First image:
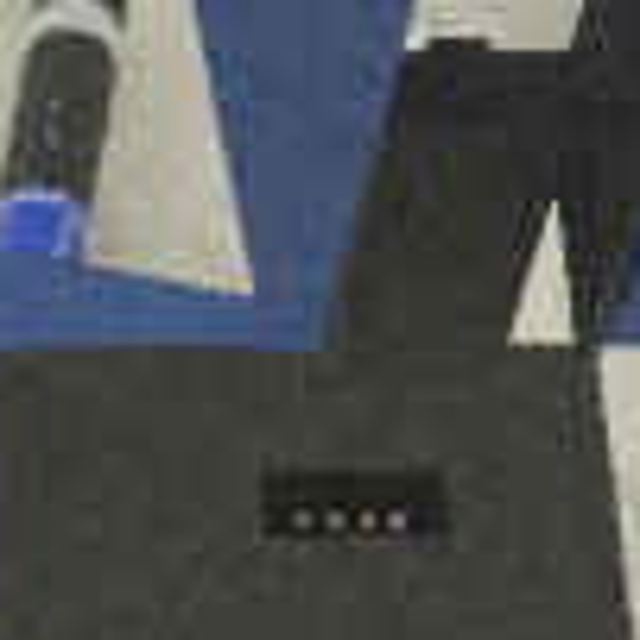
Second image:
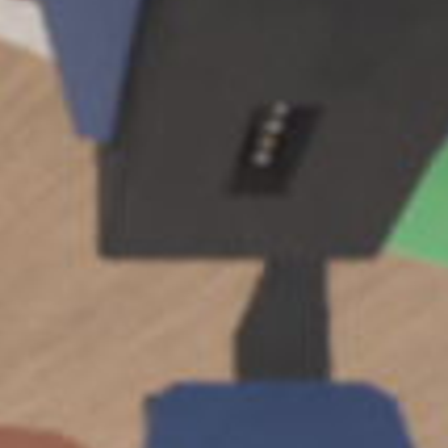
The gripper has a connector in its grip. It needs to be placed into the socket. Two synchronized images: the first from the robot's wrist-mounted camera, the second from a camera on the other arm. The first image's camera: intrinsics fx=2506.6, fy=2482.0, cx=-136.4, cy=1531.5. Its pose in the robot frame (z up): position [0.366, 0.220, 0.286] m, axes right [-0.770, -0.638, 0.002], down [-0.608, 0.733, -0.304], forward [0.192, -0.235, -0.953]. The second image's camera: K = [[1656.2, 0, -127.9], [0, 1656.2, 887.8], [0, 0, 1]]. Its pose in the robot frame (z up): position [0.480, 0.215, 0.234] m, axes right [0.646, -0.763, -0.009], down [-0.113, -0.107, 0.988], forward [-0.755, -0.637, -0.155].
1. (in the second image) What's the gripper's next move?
It's lined up and straight, so guide it straight in.

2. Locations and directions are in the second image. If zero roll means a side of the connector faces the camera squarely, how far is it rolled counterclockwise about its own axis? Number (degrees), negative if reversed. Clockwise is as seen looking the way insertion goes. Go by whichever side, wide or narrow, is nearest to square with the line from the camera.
-15
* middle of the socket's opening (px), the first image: (354, 503)
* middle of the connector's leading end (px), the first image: (393, 358)
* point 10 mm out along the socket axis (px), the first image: (387, 382)
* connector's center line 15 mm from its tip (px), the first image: (452, 138)
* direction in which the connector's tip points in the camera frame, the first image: [0.00, 0.31, 0.95]
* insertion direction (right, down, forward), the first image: [0.00, 0.31, 0.95]
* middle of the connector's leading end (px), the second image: (277, 297)
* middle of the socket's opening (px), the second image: (271, 152)
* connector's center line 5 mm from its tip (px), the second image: (280, 359)
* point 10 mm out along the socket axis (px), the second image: (276, 275)
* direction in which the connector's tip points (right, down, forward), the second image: [0.00, -0.99, 0.16]
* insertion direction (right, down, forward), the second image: [0.00, -0.99, 0.16]
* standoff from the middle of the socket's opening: 12 mm
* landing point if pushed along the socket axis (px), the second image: (271, 152)
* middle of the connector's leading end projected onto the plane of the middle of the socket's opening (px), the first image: (354, 503)
